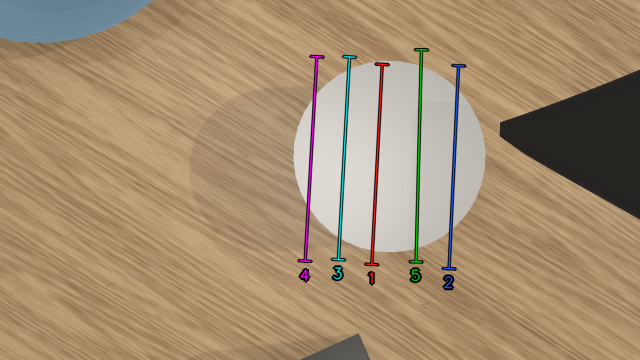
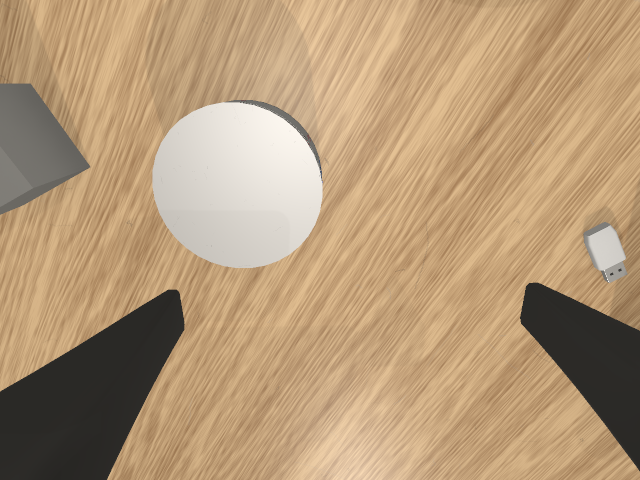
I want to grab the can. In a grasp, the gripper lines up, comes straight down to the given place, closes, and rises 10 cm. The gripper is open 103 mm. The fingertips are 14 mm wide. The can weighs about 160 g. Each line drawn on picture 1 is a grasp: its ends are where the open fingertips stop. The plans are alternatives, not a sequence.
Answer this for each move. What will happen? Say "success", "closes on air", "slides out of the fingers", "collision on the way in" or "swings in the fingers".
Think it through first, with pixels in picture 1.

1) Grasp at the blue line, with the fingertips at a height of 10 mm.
Open fingertips: (449, 268) and (458, 65)
Way in: clear.
The fingers overlap it by 25 mm from their tips.
They meet a corner or a slope.
That's too steep for friction to hold.
Answer: slides out of the fingers

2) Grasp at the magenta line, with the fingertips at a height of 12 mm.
Open fingertips: (305, 261) and (316, 56)
Way in: clear.
The fingers overlap it by 23 mm from their tips.
They meet a corner or a slope.
That's too steep for friction to hold.
Answer: slides out of the fingers
